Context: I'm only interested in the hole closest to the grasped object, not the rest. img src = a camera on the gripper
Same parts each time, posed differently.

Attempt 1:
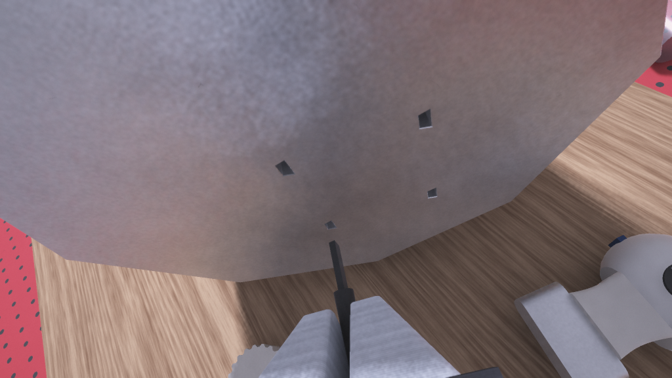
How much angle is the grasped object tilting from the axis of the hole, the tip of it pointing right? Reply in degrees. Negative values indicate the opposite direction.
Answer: 0
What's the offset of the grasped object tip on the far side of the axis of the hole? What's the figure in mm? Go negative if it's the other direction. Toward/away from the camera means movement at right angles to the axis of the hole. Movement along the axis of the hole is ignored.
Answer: 0.0
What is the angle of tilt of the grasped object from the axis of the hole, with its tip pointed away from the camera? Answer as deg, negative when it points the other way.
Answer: 0
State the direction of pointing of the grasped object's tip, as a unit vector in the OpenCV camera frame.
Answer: [-0.19, -0.83, 0.53]
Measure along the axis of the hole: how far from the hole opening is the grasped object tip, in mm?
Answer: 5.4 mm

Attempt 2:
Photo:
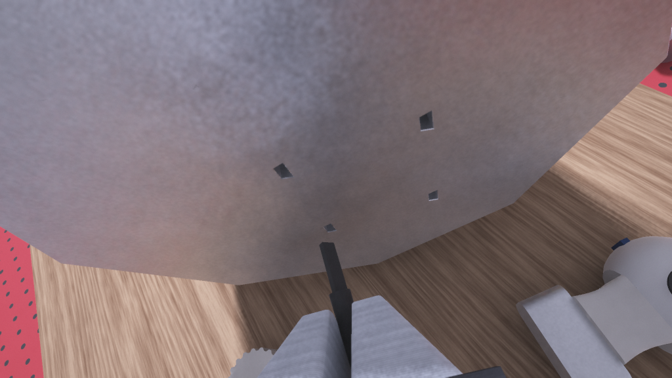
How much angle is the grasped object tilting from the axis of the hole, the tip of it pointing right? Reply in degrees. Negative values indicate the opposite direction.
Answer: -5
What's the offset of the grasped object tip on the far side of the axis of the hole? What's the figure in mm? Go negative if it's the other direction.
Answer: -0.7
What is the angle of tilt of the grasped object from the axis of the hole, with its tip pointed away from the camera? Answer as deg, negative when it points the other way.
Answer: -4
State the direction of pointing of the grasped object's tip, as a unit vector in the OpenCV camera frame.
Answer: [-0.28, -0.85, 0.46]
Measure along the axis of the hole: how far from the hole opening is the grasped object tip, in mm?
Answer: 4.4 mm
